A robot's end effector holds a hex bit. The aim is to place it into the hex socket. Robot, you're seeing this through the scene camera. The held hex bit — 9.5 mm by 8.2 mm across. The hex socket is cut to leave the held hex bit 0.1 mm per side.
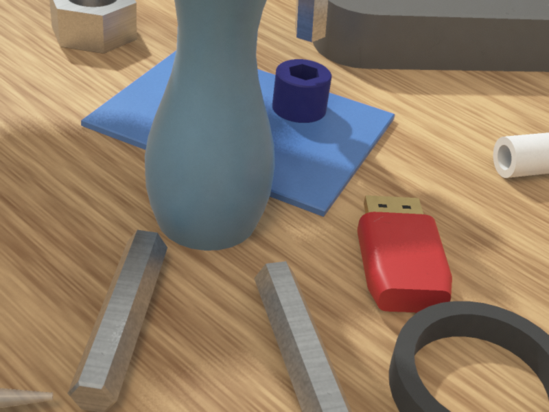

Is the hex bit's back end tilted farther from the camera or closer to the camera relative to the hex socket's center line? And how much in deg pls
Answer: 10 degrees closer

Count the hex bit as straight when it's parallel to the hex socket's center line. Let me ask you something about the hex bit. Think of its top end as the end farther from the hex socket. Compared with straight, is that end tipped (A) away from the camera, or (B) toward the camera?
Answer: B

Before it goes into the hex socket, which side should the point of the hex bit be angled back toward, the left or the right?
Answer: It should be angled back toward the left.

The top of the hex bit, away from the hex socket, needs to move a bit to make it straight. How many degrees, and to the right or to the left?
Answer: 3° to the right

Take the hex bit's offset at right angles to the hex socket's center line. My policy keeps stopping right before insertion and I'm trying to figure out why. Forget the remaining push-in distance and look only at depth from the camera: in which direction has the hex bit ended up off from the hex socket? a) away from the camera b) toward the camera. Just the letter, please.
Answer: a

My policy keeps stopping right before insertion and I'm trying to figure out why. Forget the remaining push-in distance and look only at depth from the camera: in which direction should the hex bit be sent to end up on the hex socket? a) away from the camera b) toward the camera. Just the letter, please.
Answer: b

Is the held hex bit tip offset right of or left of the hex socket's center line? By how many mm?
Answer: 0.2 mm right

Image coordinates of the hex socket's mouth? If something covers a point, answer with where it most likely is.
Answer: (304, 72)

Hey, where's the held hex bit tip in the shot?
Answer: (309, 33)

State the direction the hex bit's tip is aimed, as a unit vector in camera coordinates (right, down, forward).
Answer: [-0.02, 0.67, 0.74]

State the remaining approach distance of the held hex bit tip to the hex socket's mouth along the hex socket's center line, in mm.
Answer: 11.4 mm

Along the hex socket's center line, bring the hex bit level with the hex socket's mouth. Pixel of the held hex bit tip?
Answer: (305, 69)
